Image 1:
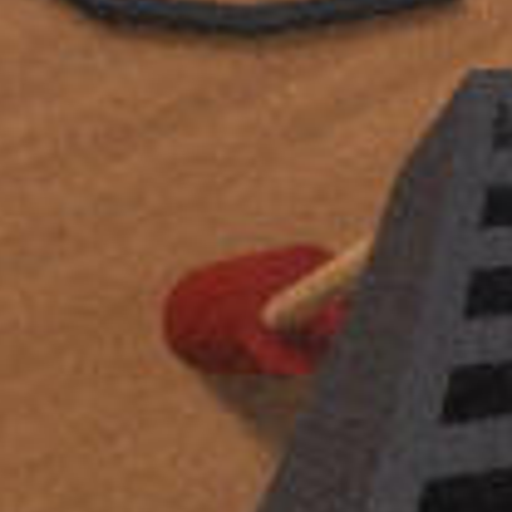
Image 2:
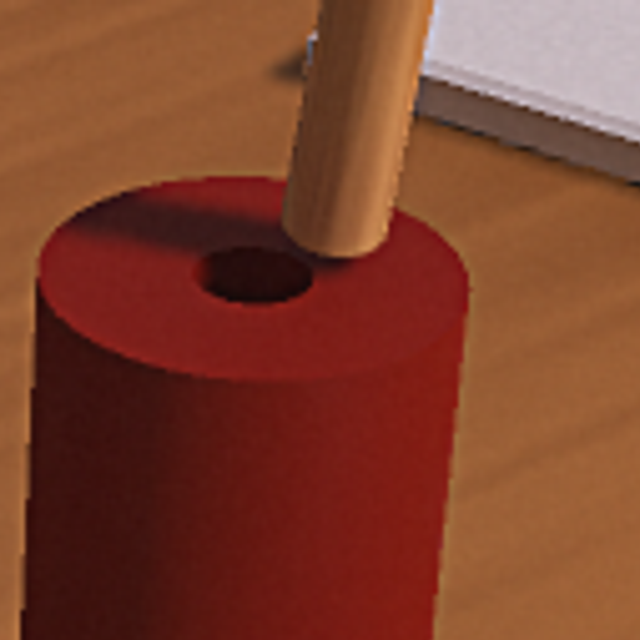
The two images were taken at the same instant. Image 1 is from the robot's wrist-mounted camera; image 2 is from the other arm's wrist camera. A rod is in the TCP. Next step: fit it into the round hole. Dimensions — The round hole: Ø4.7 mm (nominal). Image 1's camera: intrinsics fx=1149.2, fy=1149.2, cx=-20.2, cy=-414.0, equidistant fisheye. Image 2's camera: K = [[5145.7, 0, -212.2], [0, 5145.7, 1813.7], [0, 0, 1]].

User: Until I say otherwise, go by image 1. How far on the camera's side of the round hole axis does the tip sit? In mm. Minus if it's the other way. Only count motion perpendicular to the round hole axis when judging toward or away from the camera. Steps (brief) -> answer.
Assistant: Image 1: tip at [279, 314], round hole at [300, 309]
Image 2: tip at [333, 222], round hole at [253, 275]
Let g be the gap along the axis, d the offset away from image 1's camera, and s the offset downward in image 1
s ≈ 0.4 mm
In image 1 it looks -2.5 mm out along the axis: 0.42 g + 0.91 d = -2.5
In image 2 it looks 2.2 mm out along the axis: 0.89 g - 0.18 d + 0.41 s = 2.2
Solving: g = 1.6 mm, d = -3.5 mm
Answer: +3.5
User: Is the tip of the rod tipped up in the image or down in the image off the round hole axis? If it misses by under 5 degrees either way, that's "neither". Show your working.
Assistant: Tip at [279, 314]
20 mm back along its center line: [352, 269]
If it were straight, that would be at [358, 305]
The difference has a component of 36.7 px up in the image
At about 9.1 px/mm, that's 36.7 / 9.1 = 4.0 mm
Its rear end leans asin(4.0 / 20) = 12° that way, so its tip points down in the image
Answer: Down
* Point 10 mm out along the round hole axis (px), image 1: [337, 305]
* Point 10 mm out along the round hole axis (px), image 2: [272, 28]
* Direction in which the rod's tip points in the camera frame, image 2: [-0.08, 0.58, 0.81]
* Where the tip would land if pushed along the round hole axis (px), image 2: [330, 259]
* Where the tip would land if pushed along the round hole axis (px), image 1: [274, 315]
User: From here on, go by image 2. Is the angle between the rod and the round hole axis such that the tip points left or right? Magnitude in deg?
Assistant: Left, 5 degrees
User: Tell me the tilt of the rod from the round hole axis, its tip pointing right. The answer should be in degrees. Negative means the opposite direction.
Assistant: -5
